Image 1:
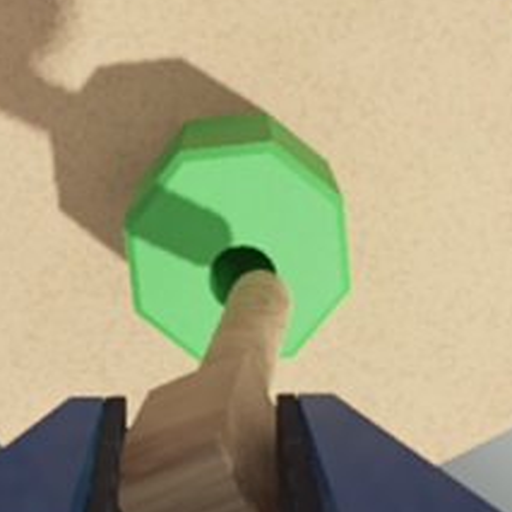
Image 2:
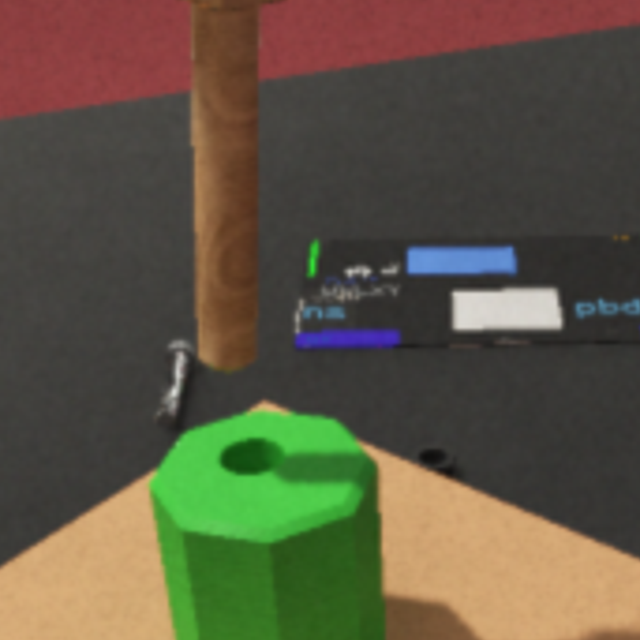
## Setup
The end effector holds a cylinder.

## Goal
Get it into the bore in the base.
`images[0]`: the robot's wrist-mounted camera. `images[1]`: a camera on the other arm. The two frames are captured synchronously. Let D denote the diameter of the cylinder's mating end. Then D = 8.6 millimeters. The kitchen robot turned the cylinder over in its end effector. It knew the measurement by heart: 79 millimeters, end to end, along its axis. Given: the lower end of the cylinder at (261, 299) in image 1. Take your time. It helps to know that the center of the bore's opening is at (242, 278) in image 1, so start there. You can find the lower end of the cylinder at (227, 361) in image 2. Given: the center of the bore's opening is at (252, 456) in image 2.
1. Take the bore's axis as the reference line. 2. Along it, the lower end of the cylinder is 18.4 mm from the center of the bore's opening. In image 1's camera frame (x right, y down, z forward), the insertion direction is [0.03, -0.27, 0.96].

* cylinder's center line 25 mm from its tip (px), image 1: (244, 348)
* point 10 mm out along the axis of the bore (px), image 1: (243, 294)
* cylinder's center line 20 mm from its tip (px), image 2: (226, 233)
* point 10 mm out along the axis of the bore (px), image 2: (246, 402)
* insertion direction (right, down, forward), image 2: [0.02, 0.79, 0.62]
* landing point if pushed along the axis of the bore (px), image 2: (240, 465)
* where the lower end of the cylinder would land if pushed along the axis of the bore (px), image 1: (259, 269)
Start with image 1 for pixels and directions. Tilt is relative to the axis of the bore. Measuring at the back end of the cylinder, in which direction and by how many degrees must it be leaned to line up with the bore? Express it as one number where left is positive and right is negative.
-6°
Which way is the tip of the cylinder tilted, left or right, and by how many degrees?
Right, 6 degrees
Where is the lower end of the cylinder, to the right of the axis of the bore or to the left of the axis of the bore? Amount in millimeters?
right, 2.4 mm
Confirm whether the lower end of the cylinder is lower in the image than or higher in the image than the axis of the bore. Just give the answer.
higher
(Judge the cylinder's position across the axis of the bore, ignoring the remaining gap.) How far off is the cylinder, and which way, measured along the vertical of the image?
1.4 mm toward the top
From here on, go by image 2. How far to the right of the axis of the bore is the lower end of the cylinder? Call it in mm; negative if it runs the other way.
-2.0
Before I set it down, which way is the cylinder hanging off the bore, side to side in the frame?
Left
